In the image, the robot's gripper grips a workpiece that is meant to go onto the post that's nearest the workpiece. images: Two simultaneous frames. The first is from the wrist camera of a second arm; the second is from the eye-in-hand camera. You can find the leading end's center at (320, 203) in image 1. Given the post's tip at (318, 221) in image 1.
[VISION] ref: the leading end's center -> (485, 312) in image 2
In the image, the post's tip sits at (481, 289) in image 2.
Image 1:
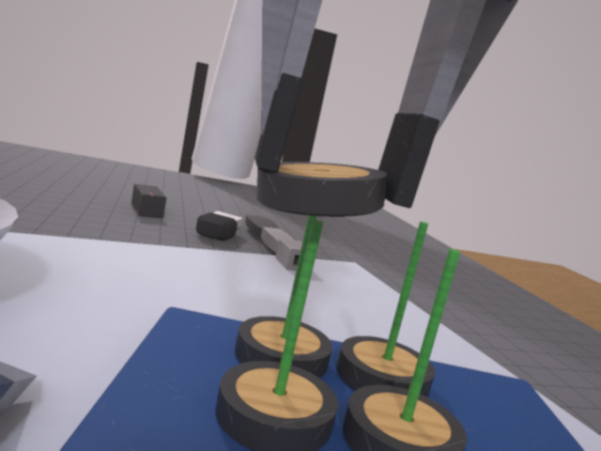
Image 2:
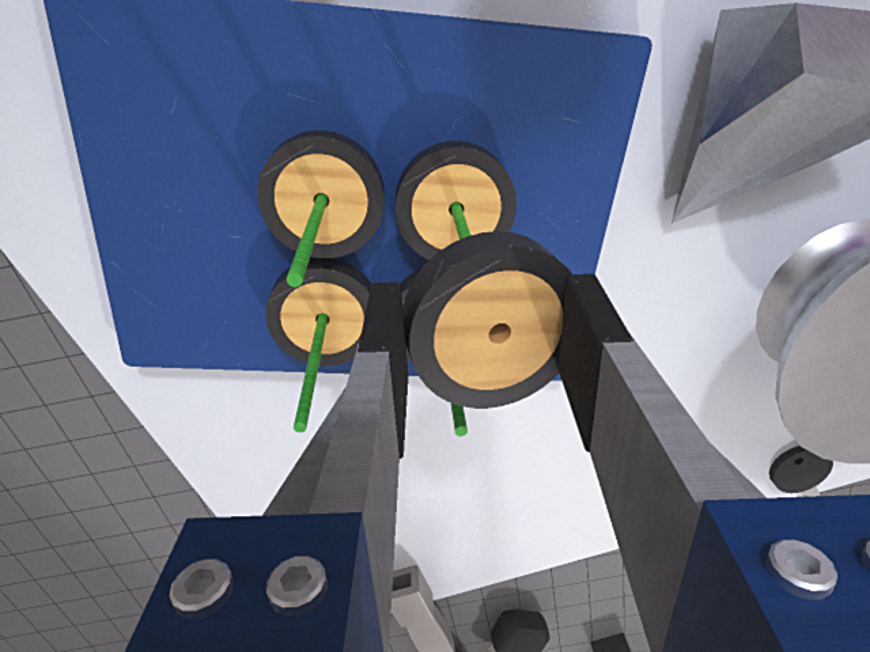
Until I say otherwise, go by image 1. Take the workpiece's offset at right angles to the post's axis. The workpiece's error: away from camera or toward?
Away from the camera.
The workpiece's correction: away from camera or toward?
Toward the camera.
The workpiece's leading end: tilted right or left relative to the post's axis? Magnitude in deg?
9 degrees right
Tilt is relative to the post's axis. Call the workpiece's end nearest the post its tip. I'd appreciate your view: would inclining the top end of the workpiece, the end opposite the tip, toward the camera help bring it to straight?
No
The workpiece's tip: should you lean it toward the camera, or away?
toward
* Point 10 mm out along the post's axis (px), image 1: (325, 186)
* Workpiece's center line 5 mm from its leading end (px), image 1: (321, 185)
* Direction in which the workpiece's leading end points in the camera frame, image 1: [-0.05, 0.97, 0.24]
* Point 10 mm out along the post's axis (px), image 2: (488, 311)
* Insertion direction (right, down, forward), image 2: [-0.07, -0.50, 0.86]
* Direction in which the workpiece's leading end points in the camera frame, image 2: [-0.23, -0.47, 0.85]
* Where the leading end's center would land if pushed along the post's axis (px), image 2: (482, 301)
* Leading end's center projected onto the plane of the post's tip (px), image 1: (316, 219)
